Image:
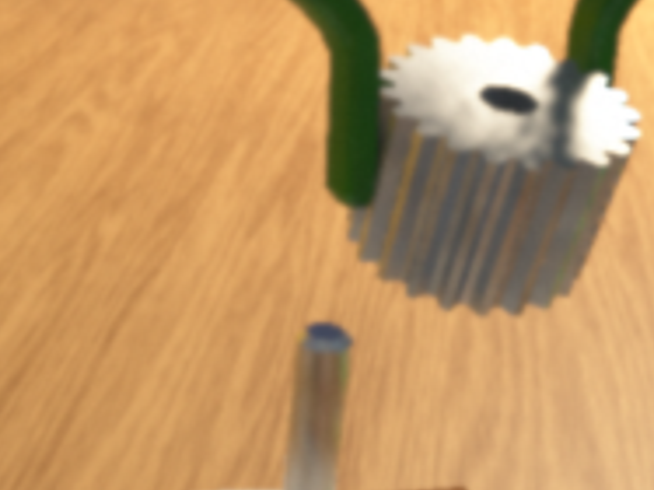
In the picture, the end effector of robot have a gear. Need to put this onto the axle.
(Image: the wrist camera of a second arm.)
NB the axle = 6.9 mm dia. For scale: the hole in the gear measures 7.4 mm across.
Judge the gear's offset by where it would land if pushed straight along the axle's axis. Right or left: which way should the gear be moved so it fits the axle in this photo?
left
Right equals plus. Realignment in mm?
-15.3 mm
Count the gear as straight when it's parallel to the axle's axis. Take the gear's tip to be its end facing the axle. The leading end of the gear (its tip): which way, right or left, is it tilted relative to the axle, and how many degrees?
Left, 6.8°
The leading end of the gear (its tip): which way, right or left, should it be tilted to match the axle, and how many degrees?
Right, 6.8°
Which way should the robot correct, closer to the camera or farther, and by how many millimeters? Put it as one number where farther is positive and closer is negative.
-22.5 mm
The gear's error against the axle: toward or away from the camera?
Away
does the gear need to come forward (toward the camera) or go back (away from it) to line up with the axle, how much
forward, 22.5 mm
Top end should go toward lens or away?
away
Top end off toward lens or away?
toward
